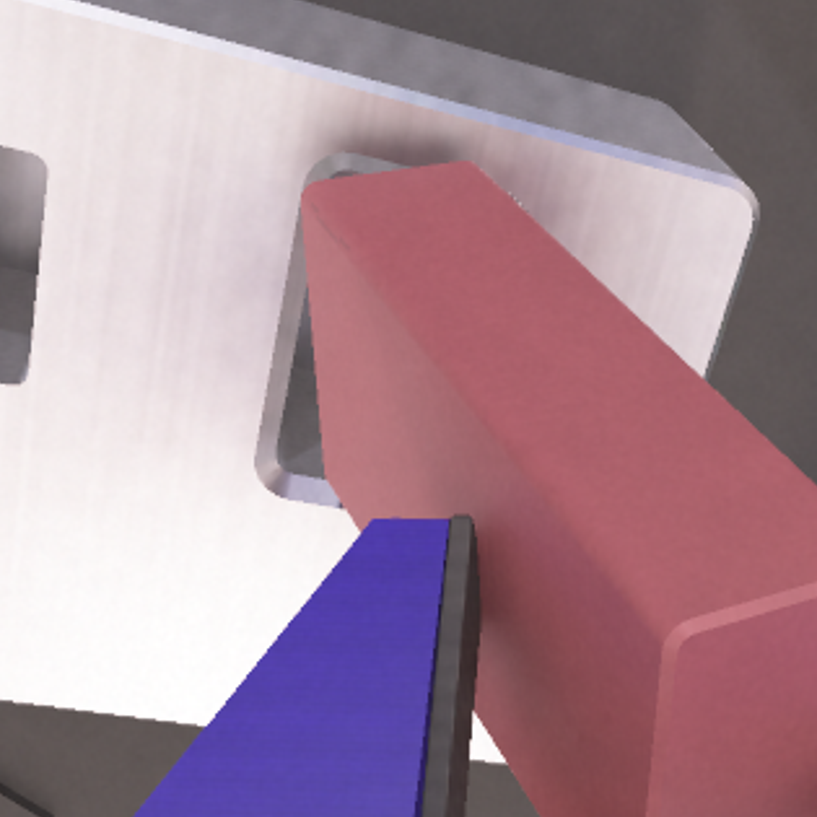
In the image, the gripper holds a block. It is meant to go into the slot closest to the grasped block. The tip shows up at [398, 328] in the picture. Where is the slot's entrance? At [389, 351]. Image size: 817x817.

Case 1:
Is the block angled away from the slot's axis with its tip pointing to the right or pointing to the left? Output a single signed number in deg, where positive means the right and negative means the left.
-17.1

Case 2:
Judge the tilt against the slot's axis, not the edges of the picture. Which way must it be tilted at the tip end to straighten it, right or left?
right

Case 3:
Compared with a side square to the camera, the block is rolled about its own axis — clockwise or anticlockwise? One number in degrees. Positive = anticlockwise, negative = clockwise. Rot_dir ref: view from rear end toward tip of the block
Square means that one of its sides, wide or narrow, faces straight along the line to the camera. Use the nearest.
-32.1

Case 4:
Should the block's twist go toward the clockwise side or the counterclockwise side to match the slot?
clockwise

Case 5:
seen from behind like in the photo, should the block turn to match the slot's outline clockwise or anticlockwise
clockwise

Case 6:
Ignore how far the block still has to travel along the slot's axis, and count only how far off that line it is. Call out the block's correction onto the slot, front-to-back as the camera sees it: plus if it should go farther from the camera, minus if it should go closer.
+4.5 mm

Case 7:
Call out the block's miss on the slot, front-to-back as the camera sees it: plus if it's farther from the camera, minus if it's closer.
-4.5 mm

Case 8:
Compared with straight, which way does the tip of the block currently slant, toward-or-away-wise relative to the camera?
Toward the camera

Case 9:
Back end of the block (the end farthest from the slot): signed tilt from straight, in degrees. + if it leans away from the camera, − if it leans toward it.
9.9°

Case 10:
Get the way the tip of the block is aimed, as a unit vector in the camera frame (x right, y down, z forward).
[-0.47, -0.59, 0.66]

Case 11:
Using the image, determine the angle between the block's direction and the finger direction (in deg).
36.5°

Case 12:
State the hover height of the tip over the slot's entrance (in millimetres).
6.6 mm

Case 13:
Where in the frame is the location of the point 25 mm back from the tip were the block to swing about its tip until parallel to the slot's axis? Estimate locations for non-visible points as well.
[413, 438]

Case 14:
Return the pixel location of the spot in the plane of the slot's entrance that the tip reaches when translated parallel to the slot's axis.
[394, 305]
